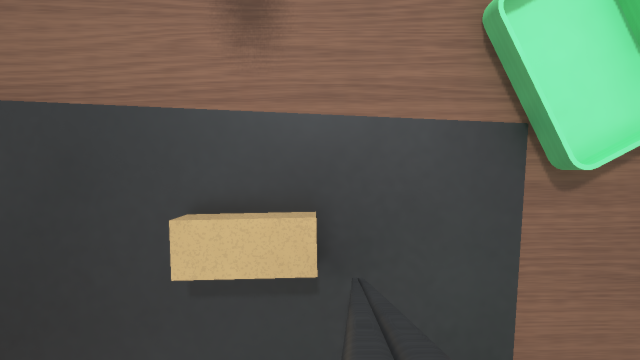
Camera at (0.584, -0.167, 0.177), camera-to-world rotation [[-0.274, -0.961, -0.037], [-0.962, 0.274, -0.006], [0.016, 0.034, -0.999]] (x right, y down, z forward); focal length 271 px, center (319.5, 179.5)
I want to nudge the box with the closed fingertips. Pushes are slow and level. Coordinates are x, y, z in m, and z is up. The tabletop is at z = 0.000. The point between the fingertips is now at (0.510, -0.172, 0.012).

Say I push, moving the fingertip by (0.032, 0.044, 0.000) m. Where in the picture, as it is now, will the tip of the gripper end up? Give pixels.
(274, 254)

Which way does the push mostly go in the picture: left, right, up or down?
left

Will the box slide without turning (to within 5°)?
Yes
